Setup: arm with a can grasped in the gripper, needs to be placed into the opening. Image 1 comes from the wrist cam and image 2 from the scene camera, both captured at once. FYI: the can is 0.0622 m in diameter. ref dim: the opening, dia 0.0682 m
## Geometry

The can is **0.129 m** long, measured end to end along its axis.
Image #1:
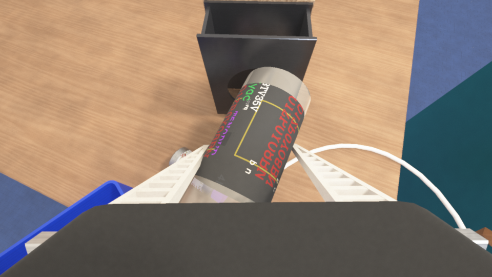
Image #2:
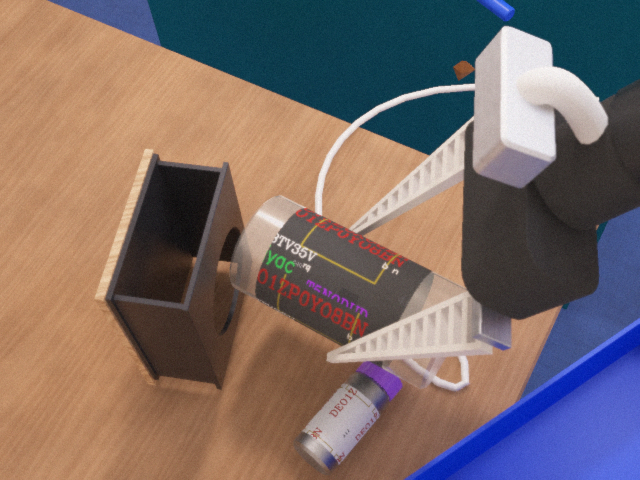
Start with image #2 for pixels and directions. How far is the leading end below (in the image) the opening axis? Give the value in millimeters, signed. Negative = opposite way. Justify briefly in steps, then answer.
Leading end at (256, 240), opening at (228, 281)
Gap along the axis ≈ 16.8 mm
Pushed straight in, it lands at (229, 237)
Its miss has a component of 43.4 px toward the top of the picture
Scale that way ≈ 1.64 px/mm
Offset = 43.4 / 1.64 = 26.5 mm
Answer: -26.5
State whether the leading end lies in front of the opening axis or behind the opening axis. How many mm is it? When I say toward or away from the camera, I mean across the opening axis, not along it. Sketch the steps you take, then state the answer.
Image #2: leading end at (256, 240), opening at (228, 281)
Image #1: leading end at (278, 91), opening at (258, 91)
Let g be the gap along the axis, d the offset away from image #2's camera, and s the offset downward in image #2
s ≈ -26.5 mm
In image #2 it looks 13.4 mm out along the axis: 0.97 g + 0.23 d + 0.01 s = 13.4
In image #1 it looks 18.1 mm across the axis (right is positive): 0.44 d - 0.9 s = 18.1
Solving: g = 17.2 mm, d = -13.1 mm
Answer: 13.1 mm in front
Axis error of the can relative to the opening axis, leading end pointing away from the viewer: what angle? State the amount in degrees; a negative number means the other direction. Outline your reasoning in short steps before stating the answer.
If it were straight, the can would be seen about 78° from end-on
It's seen about 70° from end-on
Its rear end leans 78 - 70 = 8° toward the viewer, so its leading end points away from the viewer
Answer: +8
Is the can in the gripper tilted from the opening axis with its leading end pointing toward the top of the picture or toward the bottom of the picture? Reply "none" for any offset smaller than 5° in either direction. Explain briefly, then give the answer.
Leading end at (256, 240)
50 mm back along its center line: (328, 278)
If it were straight, that would be at (338, 251)
The difference has a component of 28.0 px toward the bottom of the picture
At about 1.69 px/mm, that's 28.0 / 1.69 = 16.6 mm
Its rear end leans asin(16.6 / 50) = 19° that way, so its leading end points toward the top of the picture
Answer: Up
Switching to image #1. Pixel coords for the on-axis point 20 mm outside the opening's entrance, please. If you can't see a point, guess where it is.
(258, 106)
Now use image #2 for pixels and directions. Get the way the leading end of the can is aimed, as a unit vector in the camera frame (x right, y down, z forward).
[-0.86, -0.44, 0.27]
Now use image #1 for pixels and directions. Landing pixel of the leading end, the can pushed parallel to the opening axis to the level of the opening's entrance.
(278, 76)
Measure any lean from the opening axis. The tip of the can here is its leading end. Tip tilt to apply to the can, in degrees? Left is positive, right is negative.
+21°
